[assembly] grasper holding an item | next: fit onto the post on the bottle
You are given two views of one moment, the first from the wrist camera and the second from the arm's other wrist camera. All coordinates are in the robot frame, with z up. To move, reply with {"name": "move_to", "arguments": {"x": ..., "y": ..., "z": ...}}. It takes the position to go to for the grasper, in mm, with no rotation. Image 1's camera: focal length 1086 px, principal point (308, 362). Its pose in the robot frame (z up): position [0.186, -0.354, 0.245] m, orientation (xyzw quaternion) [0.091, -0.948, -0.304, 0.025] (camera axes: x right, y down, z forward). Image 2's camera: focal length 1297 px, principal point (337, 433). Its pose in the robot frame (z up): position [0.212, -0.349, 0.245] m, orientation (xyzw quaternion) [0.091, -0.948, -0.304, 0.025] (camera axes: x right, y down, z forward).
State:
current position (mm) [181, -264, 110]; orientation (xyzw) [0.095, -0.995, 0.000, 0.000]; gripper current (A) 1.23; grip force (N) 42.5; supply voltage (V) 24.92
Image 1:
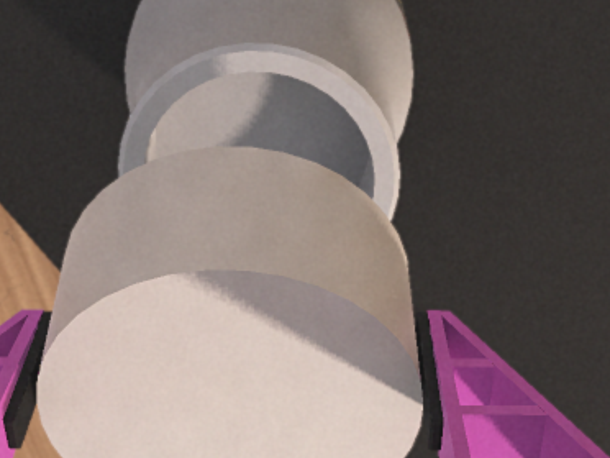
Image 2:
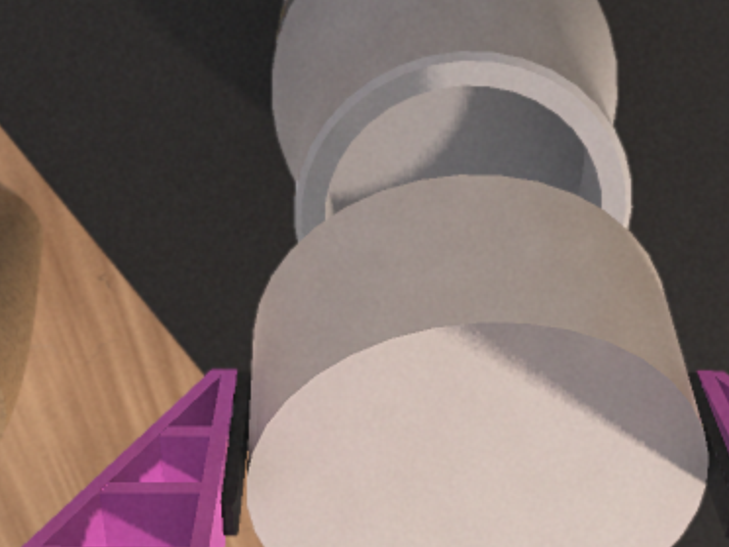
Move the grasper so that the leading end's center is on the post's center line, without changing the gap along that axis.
{"name": "move_to", "arguments": {"x": 180, "y": -269, "z": 110}}

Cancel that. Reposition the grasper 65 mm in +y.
{"name": "move_to", "arguments": {"x": 181, "y": -199, "z": 110}}
